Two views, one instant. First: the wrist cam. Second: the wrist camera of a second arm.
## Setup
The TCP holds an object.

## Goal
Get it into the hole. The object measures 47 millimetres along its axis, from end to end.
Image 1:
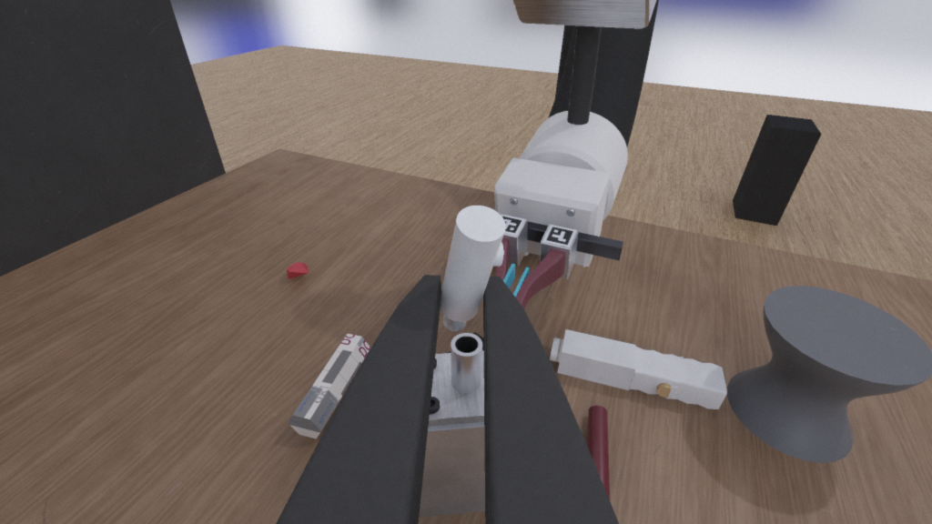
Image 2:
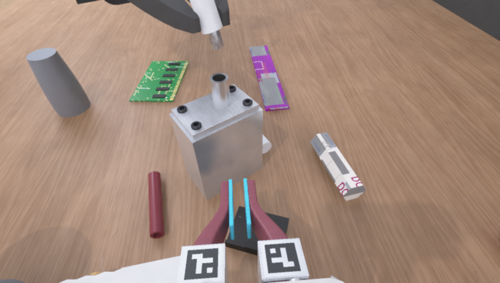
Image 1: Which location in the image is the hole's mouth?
(466, 344)
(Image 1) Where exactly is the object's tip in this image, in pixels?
(454, 321)
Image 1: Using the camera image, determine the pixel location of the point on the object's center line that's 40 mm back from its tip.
(476, 242)
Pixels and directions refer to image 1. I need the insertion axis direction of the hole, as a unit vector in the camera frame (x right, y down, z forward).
[-0.01, 0.82, 0.57]
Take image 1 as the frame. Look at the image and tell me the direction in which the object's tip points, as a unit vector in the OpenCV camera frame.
[-0.16, 0.64, 0.76]
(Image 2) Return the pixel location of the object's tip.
(218, 47)
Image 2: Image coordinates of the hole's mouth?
(219, 77)
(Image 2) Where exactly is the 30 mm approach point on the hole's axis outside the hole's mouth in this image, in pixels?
(213, 29)
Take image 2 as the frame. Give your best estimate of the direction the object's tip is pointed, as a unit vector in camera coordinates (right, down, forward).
[0.28, 0.77, 0.57]
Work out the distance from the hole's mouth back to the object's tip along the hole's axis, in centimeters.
1.6 cm
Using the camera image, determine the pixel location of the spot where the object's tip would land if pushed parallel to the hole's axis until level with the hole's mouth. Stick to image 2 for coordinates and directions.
(221, 71)
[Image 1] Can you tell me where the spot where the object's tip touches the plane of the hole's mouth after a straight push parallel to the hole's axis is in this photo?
(454, 355)
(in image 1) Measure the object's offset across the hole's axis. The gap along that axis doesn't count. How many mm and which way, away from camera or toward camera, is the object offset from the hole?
6 mm toward the camera.
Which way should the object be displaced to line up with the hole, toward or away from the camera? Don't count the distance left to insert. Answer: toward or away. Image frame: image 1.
away
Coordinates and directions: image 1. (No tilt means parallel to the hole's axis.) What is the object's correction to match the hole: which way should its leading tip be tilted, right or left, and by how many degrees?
Right, 9 degrees
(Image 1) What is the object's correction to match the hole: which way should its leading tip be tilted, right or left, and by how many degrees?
Right, 9 degrees
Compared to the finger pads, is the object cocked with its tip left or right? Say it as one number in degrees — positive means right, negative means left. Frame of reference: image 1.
-9
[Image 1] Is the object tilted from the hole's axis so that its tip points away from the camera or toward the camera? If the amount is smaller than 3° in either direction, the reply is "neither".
Away
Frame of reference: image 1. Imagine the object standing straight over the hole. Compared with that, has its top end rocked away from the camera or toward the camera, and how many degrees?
Toward the camera, 15 degrees.
